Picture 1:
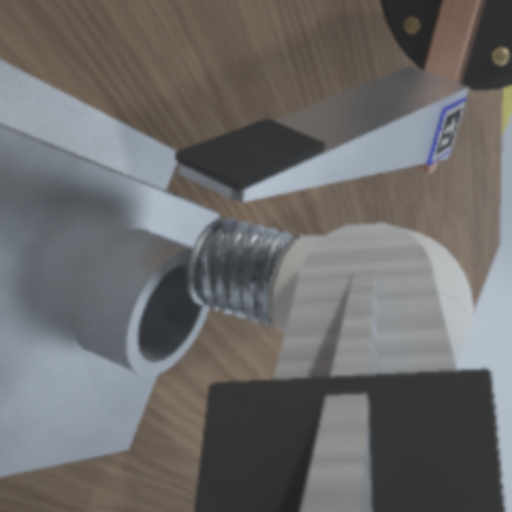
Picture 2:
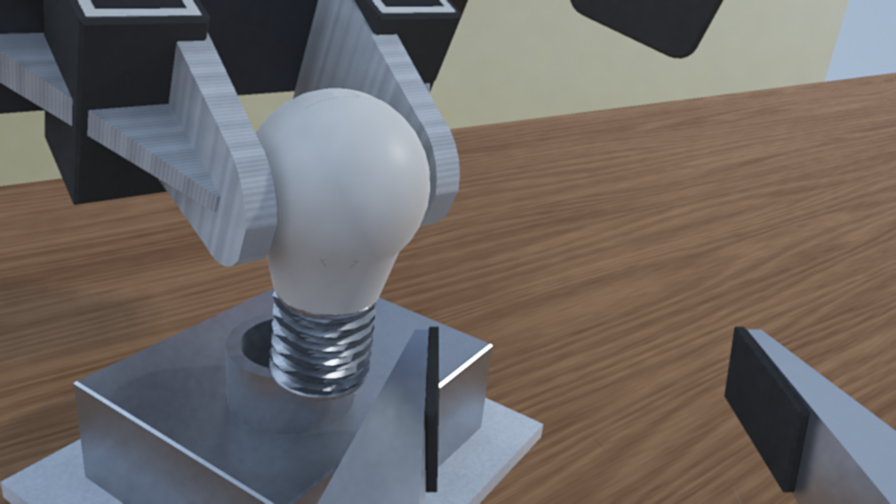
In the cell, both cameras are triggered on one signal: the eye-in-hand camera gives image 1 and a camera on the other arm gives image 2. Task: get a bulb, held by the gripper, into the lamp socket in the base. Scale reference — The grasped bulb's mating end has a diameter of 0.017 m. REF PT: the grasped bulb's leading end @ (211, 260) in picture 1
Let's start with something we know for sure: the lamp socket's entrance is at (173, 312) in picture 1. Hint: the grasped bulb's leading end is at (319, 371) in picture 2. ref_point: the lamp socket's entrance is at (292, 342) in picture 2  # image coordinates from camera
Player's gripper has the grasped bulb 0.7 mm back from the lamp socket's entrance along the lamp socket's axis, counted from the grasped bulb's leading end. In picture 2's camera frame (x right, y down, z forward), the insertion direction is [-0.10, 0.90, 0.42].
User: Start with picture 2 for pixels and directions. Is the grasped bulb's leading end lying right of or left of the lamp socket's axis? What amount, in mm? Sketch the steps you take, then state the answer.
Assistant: Leading end at (319, 371), lamp socket at (292, 342)
Gap along the axis ≈ 0.7 mm
Pushed straight in, it lands at (318, 374)
Its miss has a component of 27.4 px right
Scale that way ≈ 5.8 px/mm
Offset = 27.4 / 5.8 = 4.7 mm
Final answer: Right, 4.7 mm

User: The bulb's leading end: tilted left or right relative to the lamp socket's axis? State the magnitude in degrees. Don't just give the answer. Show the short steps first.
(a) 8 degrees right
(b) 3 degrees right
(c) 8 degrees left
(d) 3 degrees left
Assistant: Leading end at (319, 371)
30 mm back along its center line: (334, 212)
If it were straight, that would be at (324, 207)
The difference has a component of 10.3 px right
At about 6.62 px/mm, that's 10.3 / 6.62 = 1.6 mm
Its tail end leans asin(1.6 / 30) = 3° that way, so its leading end points left
Final answer: d

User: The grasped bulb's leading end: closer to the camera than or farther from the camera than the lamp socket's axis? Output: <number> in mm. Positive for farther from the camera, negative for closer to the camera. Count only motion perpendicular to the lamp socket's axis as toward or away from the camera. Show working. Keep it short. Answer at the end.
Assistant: Picture 2: leading end at (319, 371), lamp socket at (292, 342)
Picture 1: leading end at (211, 260), lamp socket at (173, 312)
Let g be the gap along the axis, d the offset away from picture 2's camera, and s the offset to the right in picture 2
s ≈ 4.7 mm
In picture 2 it looks -4.9 mm out along the axis: 0.85 g + 0.53 d - 0.01 s = -4.9
In picture 1 it looks 2.2 mm out along the axis: 0.86 g - 0.32 d - 0.39 s = 2.2
Solving: g = 0.8 mm, d = -10.4 mm
Final answer: -10.4

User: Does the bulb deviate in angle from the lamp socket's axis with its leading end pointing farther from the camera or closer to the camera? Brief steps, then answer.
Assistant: Leading end at (319, 371)
30 mm back along its center line: (334, 212)
If it were straight, that would be at (324, 207)
The difference has a component of 4.2 px closer to the camera
At about 2.5 px/mm, that's 4.2 / 2.5 = 1.7 mm
Its tail end leans asin(1.7 / 30) = 3° that way, so its leading end points farther from the camera
Final answer: Farther
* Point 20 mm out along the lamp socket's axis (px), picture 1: (272, 352)
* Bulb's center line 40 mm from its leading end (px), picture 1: (419, 318)
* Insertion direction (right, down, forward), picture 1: [-0.91, -0.28, 0.31]
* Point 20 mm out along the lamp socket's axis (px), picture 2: (293, 241)
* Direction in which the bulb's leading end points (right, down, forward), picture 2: [-0.16, 0.87, 0.46]
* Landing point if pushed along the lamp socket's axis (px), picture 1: (208, 258)
